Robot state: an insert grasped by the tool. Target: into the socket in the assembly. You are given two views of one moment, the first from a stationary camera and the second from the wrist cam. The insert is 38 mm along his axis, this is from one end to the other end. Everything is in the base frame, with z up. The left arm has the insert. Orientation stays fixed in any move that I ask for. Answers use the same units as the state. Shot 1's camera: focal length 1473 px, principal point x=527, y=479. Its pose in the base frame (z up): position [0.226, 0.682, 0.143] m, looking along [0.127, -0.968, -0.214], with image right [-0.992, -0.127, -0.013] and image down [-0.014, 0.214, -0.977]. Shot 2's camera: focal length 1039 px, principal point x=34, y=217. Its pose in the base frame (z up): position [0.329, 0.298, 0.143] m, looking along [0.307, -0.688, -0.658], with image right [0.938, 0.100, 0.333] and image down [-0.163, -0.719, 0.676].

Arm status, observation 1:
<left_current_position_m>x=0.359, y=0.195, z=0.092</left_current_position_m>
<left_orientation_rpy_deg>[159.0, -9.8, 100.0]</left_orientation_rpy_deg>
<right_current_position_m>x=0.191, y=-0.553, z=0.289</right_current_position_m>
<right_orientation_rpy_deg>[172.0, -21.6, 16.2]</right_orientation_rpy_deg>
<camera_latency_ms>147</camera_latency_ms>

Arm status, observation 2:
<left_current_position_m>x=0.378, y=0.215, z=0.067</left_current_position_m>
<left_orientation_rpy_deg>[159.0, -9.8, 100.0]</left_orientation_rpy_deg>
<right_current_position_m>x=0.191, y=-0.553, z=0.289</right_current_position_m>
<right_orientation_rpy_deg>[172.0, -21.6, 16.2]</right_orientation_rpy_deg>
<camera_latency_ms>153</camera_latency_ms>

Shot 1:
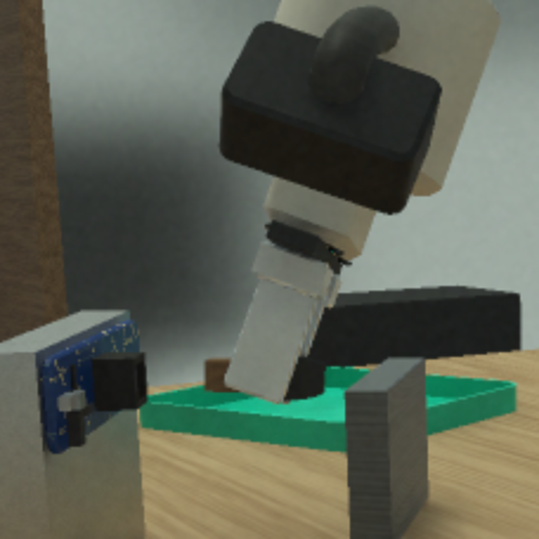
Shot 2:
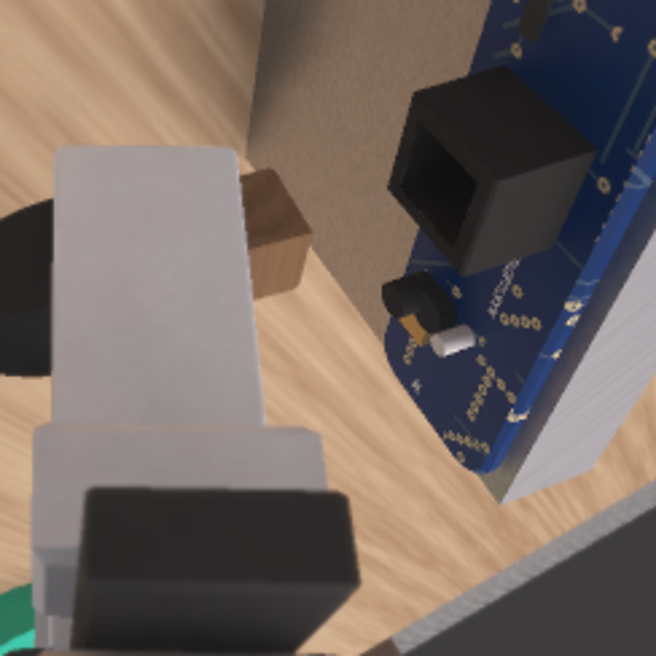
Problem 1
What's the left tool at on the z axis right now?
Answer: 0.067 m
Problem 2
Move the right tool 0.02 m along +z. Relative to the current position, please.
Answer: x=0.000, y=0.000, z=0.020
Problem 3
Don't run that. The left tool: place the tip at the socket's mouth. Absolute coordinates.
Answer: x=0.401, y=0.215, z=0.065
